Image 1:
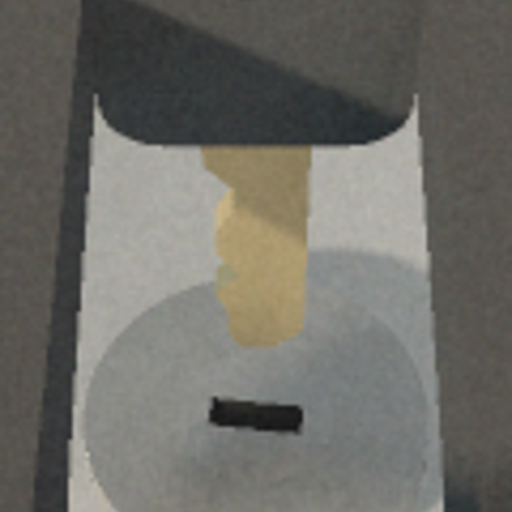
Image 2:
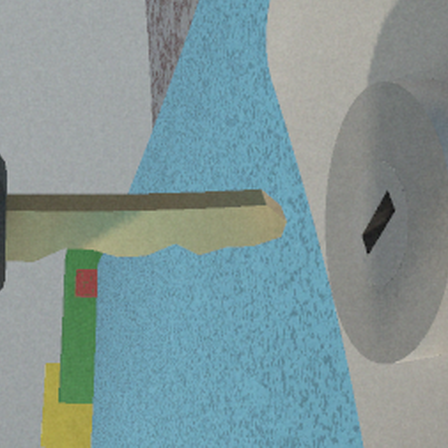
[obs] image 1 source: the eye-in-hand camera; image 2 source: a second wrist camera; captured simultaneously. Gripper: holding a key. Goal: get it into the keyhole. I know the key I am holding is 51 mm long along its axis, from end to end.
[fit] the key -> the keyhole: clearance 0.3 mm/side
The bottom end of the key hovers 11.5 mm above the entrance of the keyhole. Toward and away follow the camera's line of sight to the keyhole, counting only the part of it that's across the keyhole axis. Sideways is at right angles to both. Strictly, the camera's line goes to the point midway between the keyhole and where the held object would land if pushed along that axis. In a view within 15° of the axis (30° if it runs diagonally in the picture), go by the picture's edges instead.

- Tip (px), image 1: [256, 336]
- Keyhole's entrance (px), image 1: [255, 416]
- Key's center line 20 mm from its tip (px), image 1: [256, 203]
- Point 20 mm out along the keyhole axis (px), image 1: [253, 293]
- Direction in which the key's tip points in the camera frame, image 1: [0.00, 0.73, 0.69]
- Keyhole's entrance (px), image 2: [378, 223]
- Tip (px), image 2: [281, 221]
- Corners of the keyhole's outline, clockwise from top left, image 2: [388, 189], [395, 210], [368, 255], [361, 235]
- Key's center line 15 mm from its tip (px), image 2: [145, 228]
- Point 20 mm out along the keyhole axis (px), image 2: [207, 233]
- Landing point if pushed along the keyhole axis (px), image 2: [374, 214]
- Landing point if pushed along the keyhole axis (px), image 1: [257, 404]
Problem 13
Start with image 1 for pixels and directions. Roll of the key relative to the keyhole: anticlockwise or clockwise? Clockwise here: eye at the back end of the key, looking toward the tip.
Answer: Anticlockwise
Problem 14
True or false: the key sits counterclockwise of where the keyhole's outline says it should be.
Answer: True.
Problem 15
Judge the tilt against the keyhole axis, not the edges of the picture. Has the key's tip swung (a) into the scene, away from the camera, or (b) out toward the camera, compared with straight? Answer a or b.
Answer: a
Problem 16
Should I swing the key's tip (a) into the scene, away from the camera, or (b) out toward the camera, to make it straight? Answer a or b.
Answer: b
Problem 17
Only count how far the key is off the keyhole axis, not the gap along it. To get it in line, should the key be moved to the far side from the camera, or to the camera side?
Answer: To the camera side, 1.3 mm.
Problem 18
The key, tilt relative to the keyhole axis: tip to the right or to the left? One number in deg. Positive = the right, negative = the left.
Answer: 0
